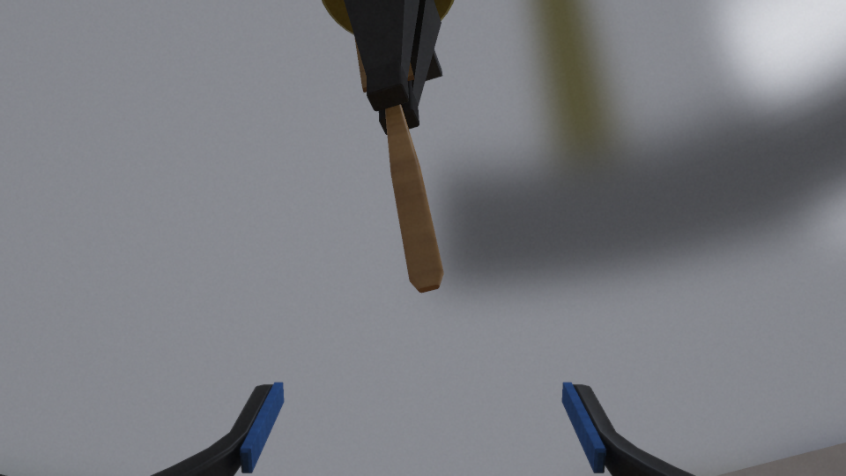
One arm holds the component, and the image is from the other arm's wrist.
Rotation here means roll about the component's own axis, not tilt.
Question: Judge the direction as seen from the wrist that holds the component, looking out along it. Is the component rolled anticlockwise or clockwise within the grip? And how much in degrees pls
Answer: 7° anticlockwise
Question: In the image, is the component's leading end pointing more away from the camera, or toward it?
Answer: toward
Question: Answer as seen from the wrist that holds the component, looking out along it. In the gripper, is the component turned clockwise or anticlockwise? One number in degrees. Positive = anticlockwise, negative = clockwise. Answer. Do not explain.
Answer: 7
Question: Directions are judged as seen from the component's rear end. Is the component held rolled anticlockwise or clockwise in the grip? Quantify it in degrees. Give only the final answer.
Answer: 7° anticlockwise
